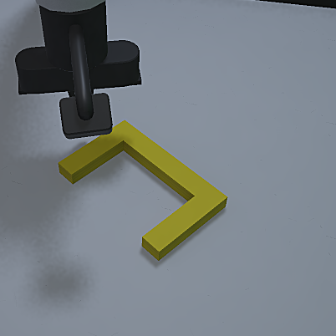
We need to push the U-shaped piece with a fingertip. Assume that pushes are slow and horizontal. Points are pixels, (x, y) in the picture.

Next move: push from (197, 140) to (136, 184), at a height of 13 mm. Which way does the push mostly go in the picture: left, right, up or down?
left

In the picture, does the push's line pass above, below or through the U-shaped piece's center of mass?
Through it

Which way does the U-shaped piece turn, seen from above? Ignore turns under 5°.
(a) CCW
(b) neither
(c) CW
b
